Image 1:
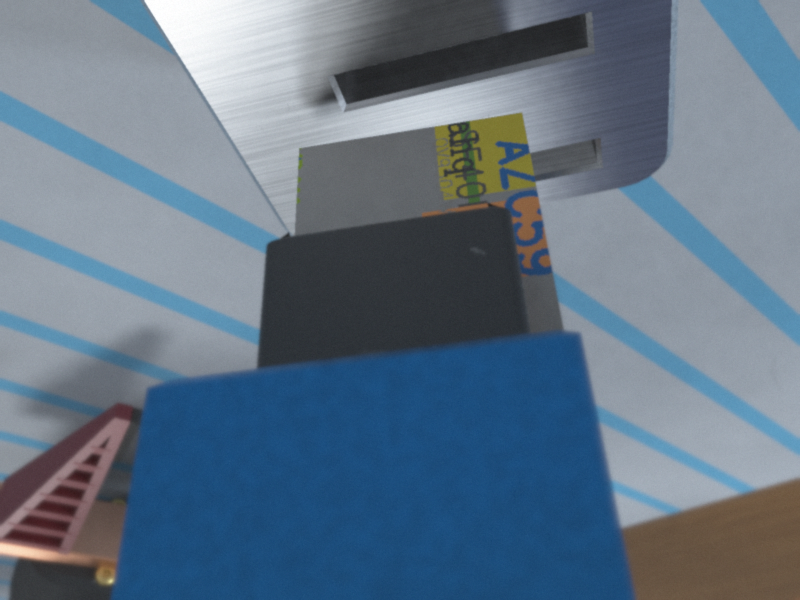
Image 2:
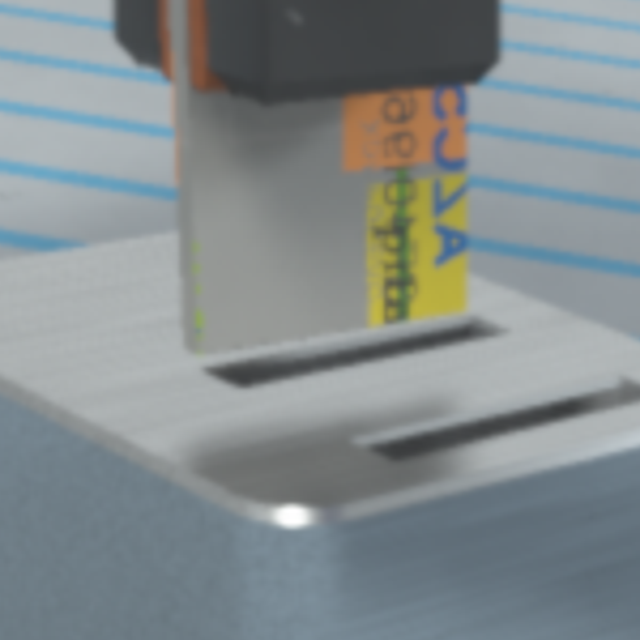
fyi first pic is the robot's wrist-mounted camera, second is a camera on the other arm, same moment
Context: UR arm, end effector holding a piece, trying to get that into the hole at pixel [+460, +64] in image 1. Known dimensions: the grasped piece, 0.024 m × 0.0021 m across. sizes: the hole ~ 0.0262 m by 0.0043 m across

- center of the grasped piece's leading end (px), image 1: (410, 136)
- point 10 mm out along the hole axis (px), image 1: (470, 134)
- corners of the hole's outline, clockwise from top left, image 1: (333, 78), (586, 17), (589, 50), (346, 108)
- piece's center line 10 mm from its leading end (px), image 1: (414, 205)
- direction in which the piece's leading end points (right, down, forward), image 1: [-0.04, -0.81, 0.59]
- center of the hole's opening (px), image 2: (361, 350)
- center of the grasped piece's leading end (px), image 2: (330, 330)
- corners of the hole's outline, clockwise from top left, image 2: (208, 370), (470, 317), (504, 331), (242, 386)
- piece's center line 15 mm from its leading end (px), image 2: (326, 131)
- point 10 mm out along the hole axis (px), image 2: (364, 226)
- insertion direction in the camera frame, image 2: [-0.09, 0.89, 0.44]
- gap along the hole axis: 3.9 mm
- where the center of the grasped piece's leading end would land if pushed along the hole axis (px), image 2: (329, 380)
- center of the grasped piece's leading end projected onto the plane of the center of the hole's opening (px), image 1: (408, 110)
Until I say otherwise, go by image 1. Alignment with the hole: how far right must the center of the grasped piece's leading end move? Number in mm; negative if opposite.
+6.1
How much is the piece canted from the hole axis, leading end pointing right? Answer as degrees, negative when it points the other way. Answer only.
0
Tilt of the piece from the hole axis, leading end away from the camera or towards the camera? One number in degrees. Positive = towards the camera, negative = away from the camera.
-3
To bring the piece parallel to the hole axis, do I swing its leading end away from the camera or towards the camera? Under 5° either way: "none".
none
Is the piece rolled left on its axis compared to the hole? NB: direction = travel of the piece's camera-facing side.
no
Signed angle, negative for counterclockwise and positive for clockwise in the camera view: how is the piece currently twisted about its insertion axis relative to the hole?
5°
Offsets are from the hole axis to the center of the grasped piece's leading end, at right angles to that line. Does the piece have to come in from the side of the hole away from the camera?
Yes
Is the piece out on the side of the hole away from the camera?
Yes
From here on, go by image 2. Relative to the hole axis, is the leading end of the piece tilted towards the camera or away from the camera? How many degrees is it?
towards, 3°
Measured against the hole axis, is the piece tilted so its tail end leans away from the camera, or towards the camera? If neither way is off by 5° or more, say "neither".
neither
